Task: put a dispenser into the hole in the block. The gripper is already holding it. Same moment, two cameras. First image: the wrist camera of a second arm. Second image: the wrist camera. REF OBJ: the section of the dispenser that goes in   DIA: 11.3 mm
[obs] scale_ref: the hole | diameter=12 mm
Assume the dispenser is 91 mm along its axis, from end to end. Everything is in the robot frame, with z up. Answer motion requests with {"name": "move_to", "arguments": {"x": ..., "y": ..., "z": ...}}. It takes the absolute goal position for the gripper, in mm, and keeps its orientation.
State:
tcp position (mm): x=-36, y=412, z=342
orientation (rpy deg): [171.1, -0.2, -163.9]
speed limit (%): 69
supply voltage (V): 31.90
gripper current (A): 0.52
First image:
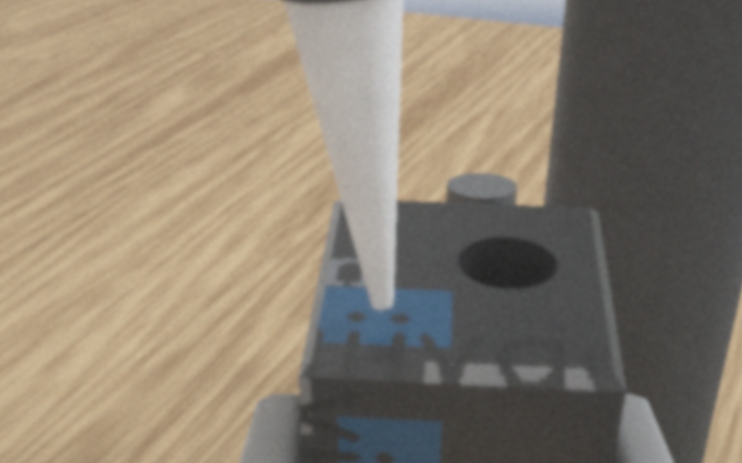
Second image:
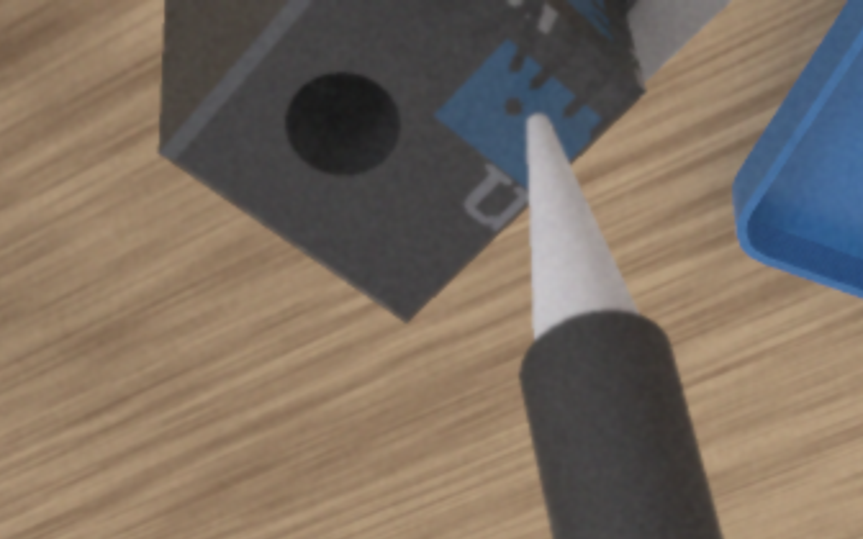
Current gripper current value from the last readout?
0.52 A
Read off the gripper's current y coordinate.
412 mm
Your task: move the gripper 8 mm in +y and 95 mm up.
{"name": "move_to", "arguments": {"x": -36, "y": 420, "z": 437}}
